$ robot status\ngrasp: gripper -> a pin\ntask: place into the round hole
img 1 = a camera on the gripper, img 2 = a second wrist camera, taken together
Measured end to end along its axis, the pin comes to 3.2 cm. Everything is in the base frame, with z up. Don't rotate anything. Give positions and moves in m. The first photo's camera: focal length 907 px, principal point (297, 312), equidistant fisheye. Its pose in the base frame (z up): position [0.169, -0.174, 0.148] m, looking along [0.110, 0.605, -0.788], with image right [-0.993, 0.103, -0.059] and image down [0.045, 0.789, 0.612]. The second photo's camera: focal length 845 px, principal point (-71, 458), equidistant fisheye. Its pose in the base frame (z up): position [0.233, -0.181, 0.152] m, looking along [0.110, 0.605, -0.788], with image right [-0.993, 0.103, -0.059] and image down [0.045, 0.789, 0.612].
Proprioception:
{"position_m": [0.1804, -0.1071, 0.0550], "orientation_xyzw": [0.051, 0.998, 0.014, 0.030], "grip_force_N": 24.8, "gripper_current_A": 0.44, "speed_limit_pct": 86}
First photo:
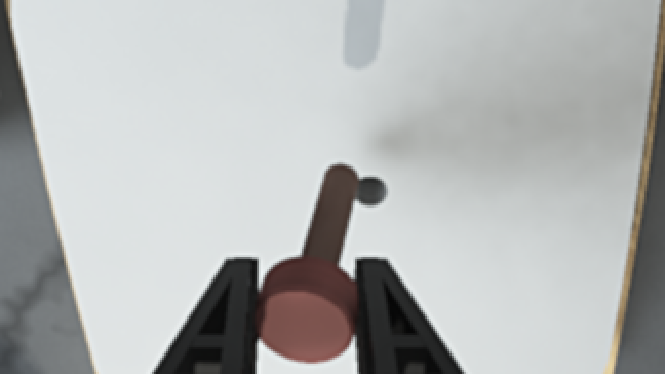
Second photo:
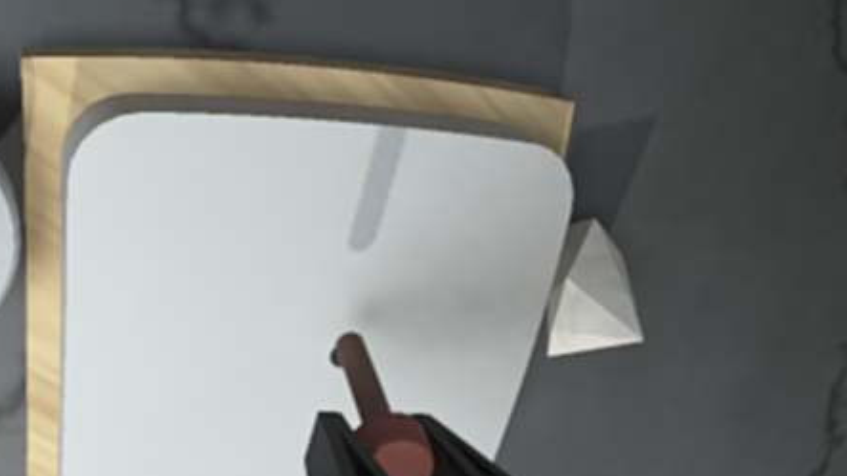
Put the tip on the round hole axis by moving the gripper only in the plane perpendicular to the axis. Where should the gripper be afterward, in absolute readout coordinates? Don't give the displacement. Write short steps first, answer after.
Now at [0.1804, -0.1071, 0.0550]
Move by [-0.0037, 0.0080, 0.0000]
x: 0.1804 - 0.0037 = 0.1767
y: -0.1071 + 0.0080 = -0.0991
z: 0.0550 + 0.0000 = 0.0550
Answer: [0.1767, -0.0991, 0.0550]
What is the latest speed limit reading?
86%
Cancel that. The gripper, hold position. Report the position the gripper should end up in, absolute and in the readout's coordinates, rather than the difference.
[0.1804, -0.1071, 0.0550]
